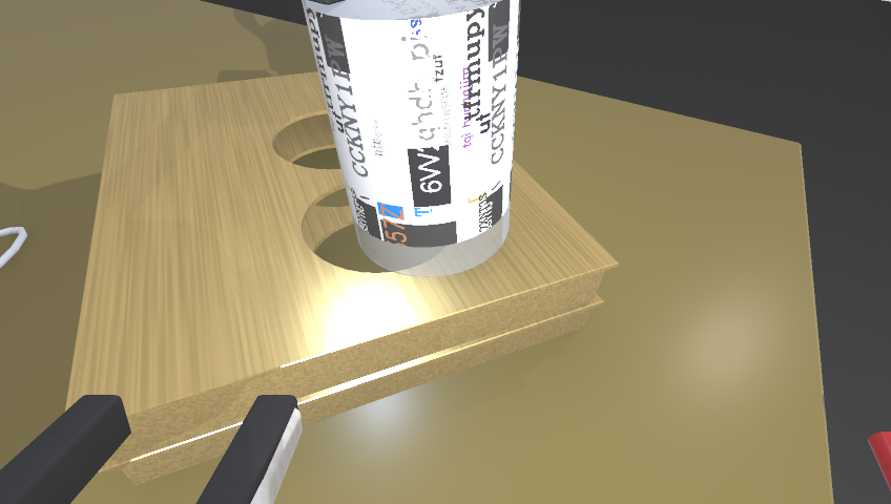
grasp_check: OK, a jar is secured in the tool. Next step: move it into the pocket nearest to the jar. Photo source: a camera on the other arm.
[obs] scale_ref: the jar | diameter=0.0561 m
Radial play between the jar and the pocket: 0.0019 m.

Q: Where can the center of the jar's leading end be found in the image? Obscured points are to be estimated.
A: (433, 226)

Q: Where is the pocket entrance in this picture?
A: (380, 219)

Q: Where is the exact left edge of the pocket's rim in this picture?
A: (302, 220)

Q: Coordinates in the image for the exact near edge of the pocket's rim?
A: (377, 272)

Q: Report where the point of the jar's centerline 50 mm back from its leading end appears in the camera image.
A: (421, 99)

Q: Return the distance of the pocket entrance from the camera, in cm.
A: 18.9 cm

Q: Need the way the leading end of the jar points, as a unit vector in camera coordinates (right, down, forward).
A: [0.05, 0.73, 0.68]

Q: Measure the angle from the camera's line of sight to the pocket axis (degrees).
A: 52°

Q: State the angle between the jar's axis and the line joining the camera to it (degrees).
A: 50°

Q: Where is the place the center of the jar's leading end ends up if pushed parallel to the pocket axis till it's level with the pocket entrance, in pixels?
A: (432, 236)

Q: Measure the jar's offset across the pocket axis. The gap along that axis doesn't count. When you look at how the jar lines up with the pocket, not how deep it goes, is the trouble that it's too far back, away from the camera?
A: No
